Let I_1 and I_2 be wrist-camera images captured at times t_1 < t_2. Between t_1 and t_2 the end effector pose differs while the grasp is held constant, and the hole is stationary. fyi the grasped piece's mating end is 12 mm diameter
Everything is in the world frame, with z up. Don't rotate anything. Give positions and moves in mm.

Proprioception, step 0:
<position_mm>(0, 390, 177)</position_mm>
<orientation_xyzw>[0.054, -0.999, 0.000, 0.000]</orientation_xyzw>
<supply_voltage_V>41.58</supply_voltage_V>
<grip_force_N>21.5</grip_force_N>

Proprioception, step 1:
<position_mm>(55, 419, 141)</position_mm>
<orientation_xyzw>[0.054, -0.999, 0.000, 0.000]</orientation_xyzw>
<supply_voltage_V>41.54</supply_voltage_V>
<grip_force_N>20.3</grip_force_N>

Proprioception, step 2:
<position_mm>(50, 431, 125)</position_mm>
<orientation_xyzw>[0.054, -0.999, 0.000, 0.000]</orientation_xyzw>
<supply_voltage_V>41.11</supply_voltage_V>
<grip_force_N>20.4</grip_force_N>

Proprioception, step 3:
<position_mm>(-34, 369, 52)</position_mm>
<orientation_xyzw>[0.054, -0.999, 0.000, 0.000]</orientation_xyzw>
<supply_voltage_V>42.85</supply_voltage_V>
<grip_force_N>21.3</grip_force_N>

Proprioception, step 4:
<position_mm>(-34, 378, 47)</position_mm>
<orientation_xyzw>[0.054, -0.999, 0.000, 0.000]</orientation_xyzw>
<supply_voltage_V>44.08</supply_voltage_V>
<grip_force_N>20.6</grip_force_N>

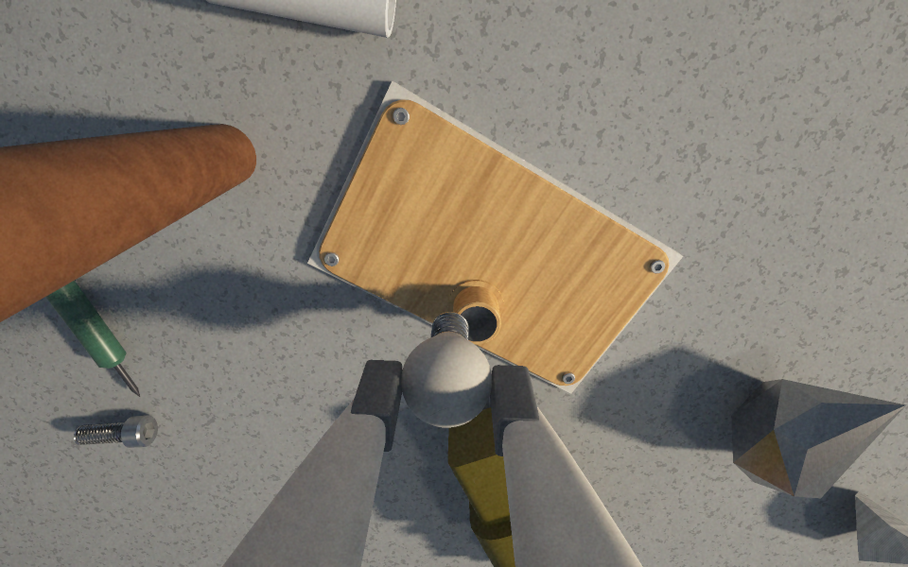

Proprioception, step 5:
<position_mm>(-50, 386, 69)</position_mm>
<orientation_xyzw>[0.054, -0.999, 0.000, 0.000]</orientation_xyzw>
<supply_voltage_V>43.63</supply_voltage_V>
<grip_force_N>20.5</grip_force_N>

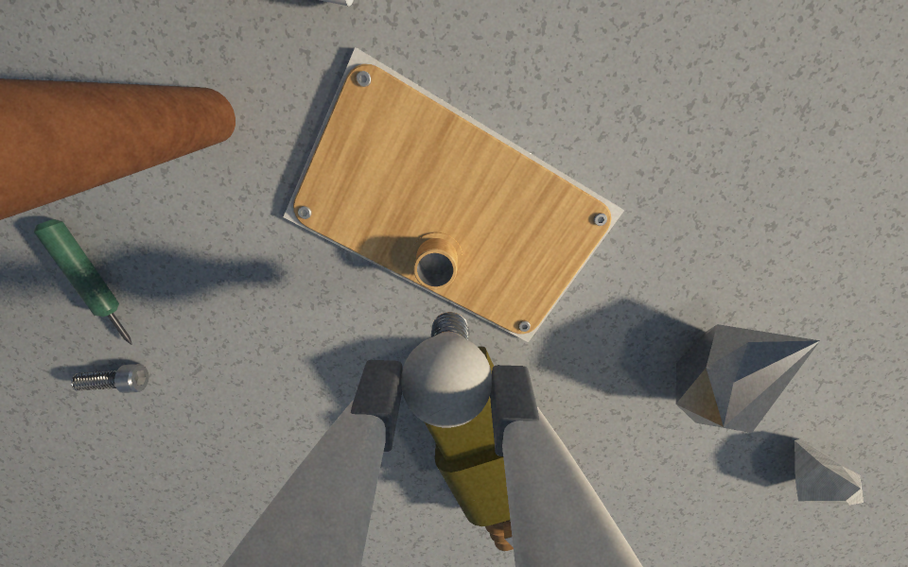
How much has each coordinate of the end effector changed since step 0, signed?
(-50, -4, -108)
